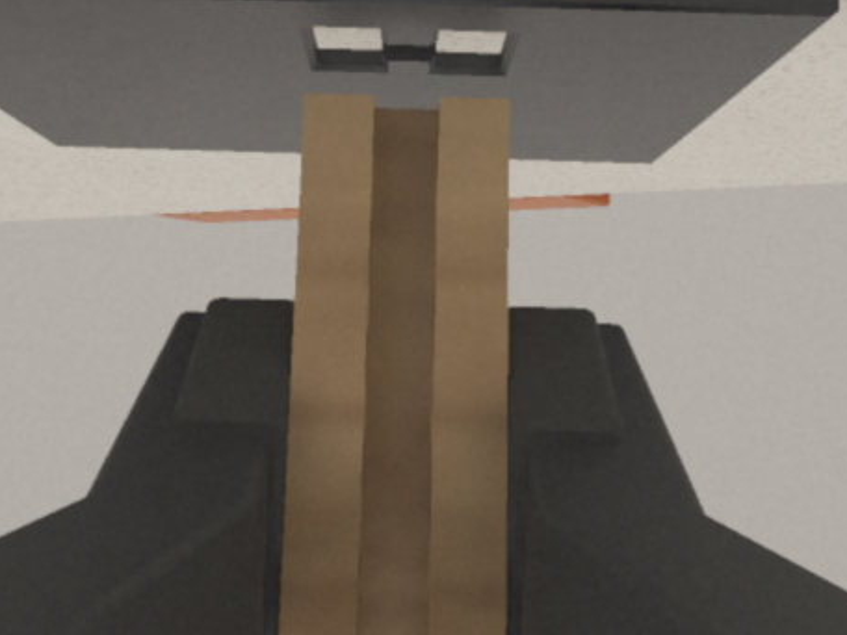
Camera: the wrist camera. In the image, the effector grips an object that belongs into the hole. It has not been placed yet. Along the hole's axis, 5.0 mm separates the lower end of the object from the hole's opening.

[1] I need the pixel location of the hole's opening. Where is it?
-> (409, 53)
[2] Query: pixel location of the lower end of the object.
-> (406, 114)
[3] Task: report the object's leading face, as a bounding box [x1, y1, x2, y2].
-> [305, 94, 508, 131]
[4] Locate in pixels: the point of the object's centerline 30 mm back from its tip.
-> (395, 513)
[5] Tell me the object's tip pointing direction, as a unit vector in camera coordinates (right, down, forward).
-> [0.03, -0.96, 0.27]
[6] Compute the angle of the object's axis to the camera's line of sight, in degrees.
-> 80 degrees
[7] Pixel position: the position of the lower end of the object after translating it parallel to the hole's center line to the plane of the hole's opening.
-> (408, 53)
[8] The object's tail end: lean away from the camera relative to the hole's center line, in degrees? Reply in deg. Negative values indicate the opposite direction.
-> 0
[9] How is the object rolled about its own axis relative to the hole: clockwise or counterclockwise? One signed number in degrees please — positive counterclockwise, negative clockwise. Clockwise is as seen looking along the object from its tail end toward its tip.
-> 0
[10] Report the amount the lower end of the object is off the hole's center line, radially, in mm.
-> 0.1 mm
